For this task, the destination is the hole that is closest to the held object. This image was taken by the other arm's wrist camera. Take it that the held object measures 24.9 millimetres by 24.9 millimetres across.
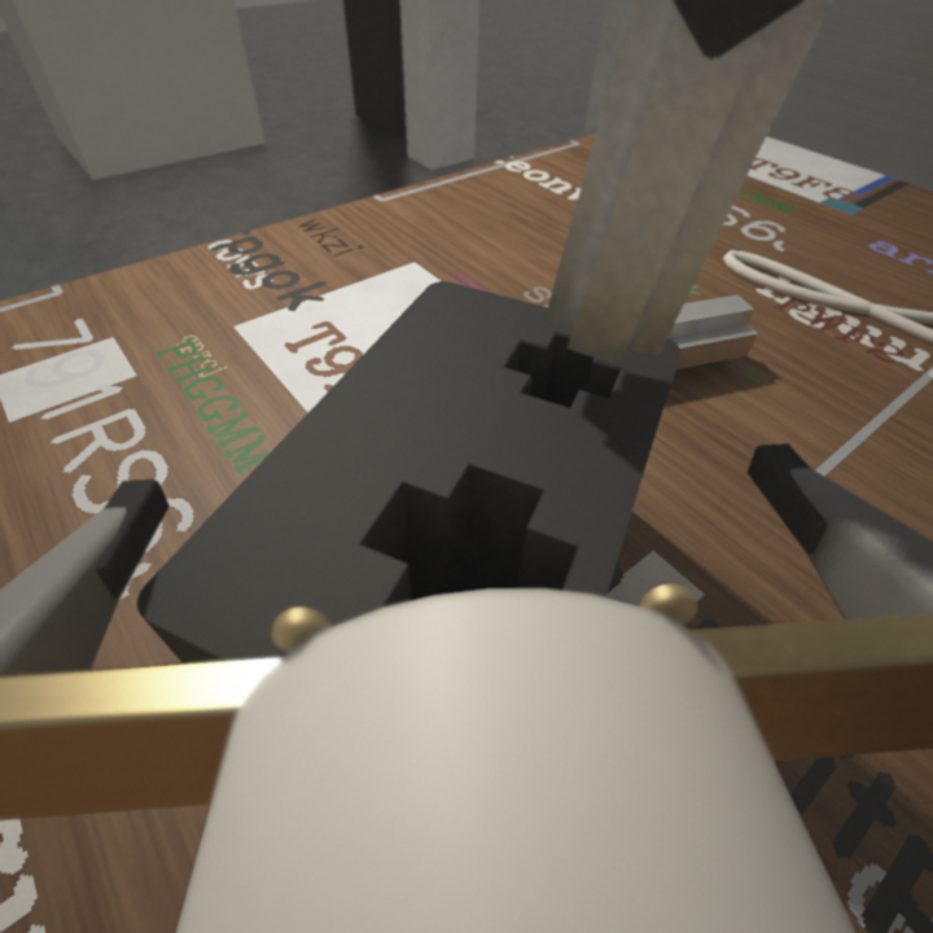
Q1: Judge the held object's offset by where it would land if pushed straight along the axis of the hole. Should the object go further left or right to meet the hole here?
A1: left

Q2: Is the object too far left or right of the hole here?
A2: right

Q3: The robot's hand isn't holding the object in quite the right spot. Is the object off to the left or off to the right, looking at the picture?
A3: It's off to the right.

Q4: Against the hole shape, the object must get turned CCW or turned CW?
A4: CW

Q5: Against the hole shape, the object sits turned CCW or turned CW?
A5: CCW

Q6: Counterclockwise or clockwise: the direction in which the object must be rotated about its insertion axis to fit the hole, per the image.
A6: clockwise

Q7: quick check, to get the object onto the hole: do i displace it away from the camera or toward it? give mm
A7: away from the camera, 2 mm

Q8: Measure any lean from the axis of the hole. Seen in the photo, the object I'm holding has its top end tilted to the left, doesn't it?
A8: No
